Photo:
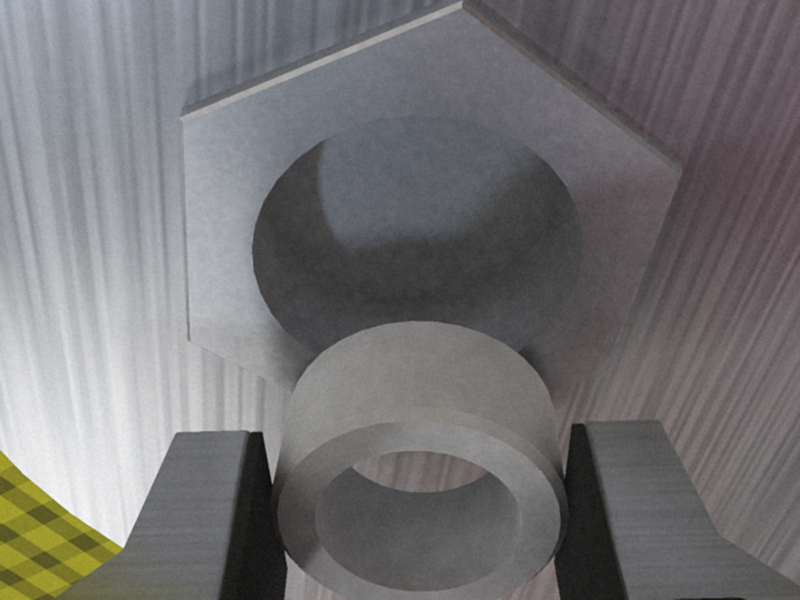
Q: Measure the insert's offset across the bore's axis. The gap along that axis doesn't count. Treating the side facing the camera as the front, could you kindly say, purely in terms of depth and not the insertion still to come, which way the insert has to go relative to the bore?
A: Toward the front
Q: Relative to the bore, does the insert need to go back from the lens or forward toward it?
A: Forward toward the lens, 22 mm.
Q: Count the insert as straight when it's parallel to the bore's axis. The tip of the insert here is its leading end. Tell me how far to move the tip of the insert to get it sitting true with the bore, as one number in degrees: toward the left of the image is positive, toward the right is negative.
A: 3°
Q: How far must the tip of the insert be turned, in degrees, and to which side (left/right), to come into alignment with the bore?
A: 3 degrees, left
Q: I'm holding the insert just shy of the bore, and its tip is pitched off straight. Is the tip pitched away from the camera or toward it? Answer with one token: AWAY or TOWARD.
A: AWAY
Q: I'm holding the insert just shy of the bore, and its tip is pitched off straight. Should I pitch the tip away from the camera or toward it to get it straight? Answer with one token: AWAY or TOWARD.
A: TOWARD
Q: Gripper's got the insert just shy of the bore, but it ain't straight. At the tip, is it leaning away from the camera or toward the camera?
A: Away
